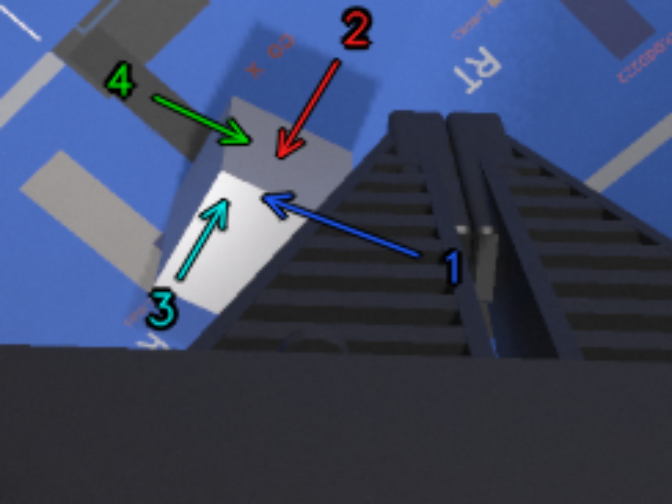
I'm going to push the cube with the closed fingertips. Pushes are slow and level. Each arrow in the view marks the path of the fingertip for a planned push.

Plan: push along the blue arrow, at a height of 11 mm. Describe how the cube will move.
It slides along with almost no turn.
